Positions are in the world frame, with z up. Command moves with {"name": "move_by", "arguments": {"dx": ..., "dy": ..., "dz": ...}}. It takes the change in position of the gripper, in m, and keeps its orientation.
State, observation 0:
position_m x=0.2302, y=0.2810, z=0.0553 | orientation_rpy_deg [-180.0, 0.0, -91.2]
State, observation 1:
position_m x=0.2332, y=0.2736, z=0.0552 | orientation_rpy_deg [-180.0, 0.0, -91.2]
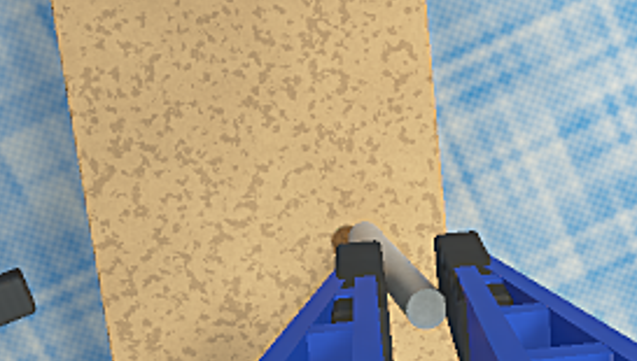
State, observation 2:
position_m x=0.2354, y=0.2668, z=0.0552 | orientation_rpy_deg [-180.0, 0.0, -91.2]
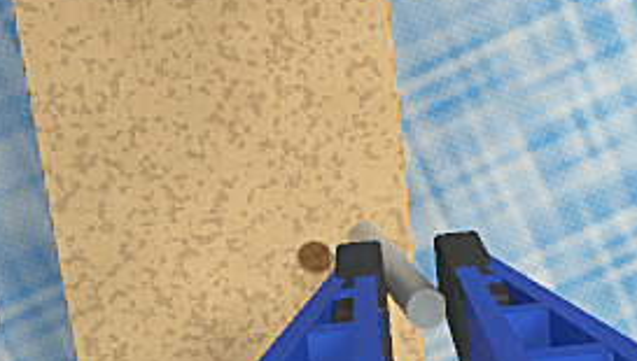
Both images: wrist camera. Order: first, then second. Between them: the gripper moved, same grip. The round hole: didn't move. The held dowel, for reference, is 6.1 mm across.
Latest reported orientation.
[-180.0, 0.0, -91.2]
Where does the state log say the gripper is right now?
x=0.2354, y=0.2668, z=0.0552
